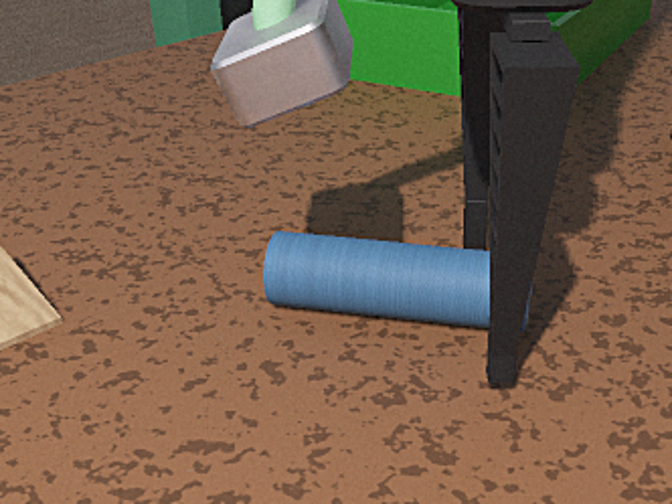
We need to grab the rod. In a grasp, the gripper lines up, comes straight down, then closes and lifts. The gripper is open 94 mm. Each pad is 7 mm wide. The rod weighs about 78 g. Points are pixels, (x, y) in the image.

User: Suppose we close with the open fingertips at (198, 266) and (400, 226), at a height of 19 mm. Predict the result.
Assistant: It slips out as the fingers close.
